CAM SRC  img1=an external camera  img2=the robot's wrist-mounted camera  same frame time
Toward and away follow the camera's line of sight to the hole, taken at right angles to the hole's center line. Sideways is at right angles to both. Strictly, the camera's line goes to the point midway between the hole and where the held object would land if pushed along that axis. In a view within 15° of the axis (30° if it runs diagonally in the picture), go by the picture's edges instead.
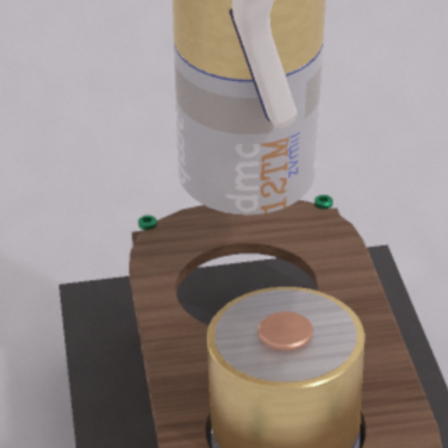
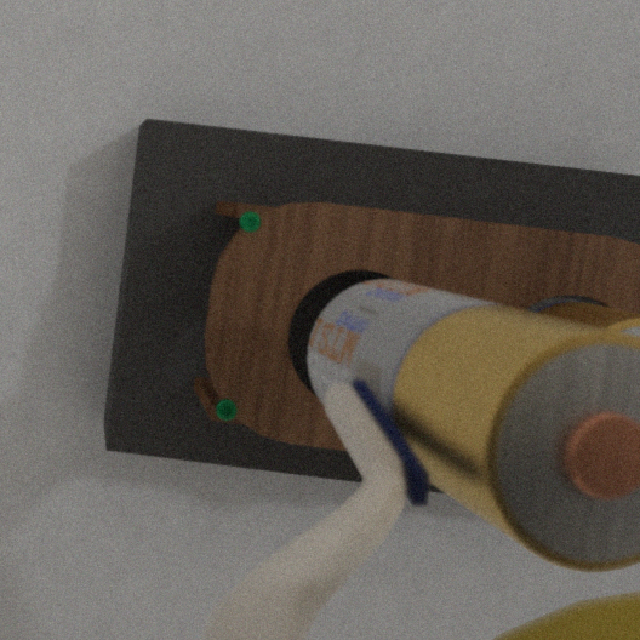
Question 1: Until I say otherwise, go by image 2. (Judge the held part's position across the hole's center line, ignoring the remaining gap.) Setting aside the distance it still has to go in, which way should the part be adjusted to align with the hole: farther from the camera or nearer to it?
Farther
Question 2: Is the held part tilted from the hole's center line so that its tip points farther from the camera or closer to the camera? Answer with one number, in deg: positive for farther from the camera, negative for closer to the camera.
-5
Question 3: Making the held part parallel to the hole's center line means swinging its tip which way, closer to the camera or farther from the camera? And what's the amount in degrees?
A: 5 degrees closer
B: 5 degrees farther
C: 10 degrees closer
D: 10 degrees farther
B
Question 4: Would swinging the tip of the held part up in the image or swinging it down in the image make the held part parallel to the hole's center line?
Up
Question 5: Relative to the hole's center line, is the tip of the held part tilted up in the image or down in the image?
Down
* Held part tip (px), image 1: (246, 171)
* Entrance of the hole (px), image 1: (246, 285)
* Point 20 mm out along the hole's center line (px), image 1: (244, 201)
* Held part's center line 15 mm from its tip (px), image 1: (247, 105)
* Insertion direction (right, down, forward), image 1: [0.04, 0.74, 0.67]
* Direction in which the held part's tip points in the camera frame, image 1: [0.01, 0.68, 0.74]
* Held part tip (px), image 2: (381, 355)
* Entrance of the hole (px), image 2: (359, 340)
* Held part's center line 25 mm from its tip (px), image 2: (467, 393)
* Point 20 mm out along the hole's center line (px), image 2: (399, 362)
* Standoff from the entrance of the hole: 23 mm
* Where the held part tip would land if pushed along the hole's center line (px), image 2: (336, 330)
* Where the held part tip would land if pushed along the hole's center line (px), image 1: (249, 270)
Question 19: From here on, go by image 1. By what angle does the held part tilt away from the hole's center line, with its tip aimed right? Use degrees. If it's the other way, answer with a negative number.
-2
